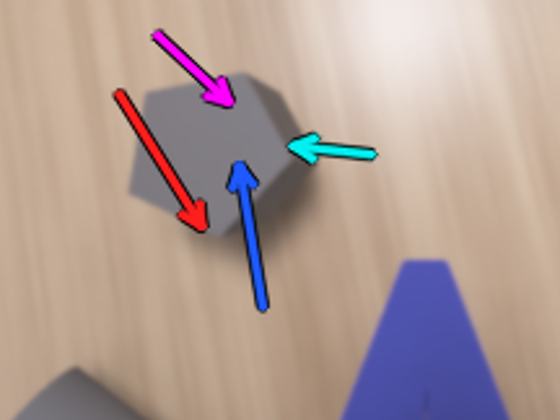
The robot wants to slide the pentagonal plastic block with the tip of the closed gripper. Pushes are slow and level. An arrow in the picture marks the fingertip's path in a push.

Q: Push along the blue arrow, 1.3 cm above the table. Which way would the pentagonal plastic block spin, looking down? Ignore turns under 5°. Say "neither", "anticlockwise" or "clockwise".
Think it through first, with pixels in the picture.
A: The push goes from (263, 307) to (239, 165).
In the picture, it goes mostly up.
The center of mass is at (230, 152). Projected to the push's height, it's at (238, 153).
The push's line passes through the center of mass.
Pushing up, through the center of mass, slides it with almost no turn.
Answer: neither
